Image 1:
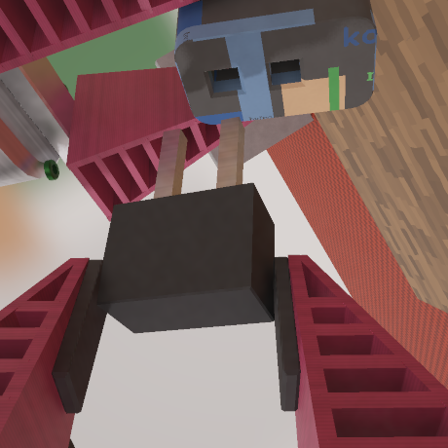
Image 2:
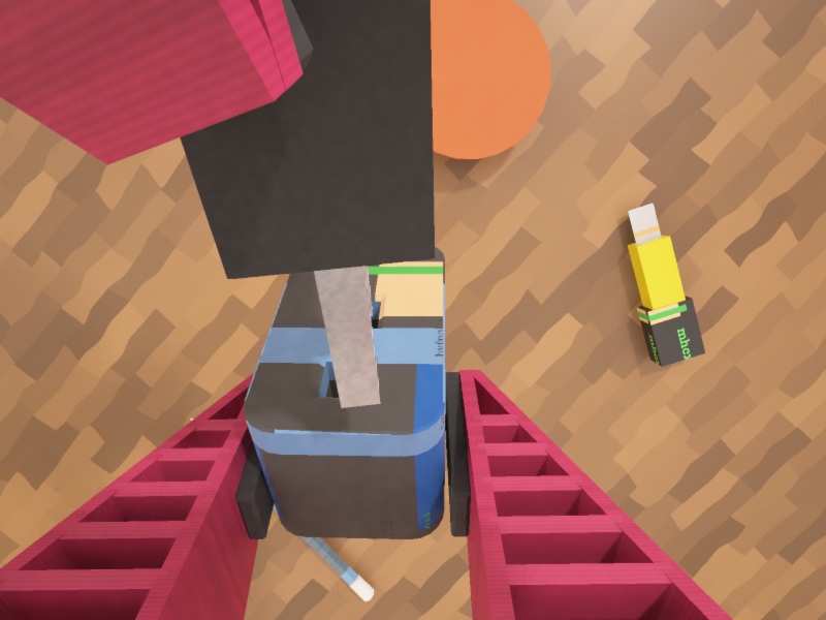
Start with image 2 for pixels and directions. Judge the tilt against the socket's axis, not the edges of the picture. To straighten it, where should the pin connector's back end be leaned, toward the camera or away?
It should be leaned away from the camera.

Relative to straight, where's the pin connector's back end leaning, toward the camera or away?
It's leaning toward the camera.

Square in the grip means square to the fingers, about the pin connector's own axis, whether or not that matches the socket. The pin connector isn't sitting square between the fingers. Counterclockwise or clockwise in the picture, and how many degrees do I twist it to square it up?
Clockwise, 17°

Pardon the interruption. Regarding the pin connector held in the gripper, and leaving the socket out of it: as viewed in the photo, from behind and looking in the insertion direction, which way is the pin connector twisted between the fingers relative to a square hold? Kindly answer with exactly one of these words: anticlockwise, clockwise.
anticlockwise

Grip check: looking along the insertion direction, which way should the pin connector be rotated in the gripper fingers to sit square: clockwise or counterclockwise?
Clockwise

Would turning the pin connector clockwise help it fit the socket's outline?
Yes.

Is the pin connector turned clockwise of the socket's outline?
No.

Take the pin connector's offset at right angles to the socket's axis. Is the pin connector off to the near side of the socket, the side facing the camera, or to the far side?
near

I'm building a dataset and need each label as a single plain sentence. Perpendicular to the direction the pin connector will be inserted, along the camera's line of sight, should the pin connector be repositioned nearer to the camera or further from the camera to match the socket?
It should be repositioned further from the camera.

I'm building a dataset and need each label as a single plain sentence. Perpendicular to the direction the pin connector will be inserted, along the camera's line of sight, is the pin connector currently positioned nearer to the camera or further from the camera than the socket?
It is positioned nearer to the camera.
